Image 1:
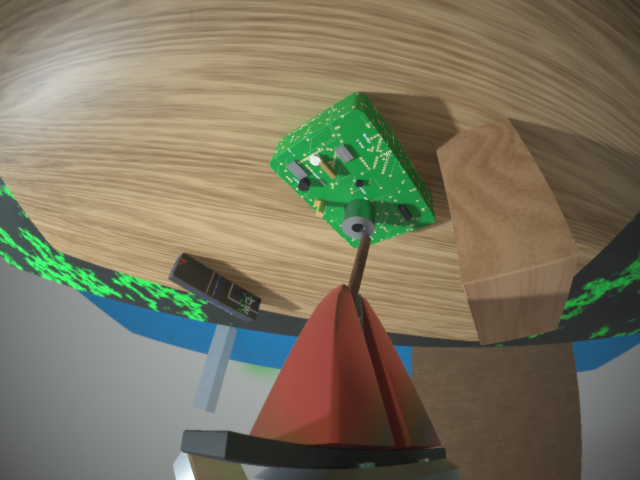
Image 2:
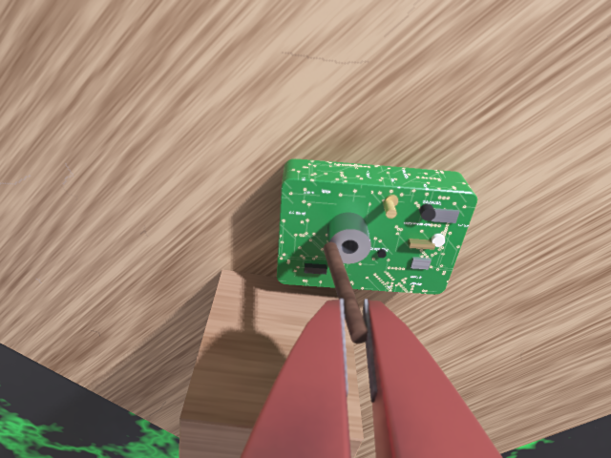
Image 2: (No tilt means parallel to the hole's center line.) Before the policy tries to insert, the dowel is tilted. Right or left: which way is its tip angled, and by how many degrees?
Left, 8.6 degrees
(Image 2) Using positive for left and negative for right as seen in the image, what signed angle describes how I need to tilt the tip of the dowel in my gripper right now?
-8.6°
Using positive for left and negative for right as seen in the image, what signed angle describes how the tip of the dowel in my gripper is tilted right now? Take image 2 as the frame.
8.6°
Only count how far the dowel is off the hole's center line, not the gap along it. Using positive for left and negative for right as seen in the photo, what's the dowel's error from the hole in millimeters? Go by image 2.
+7 mm
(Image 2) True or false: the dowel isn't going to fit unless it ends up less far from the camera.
False
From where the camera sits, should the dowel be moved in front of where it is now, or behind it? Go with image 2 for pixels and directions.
behind
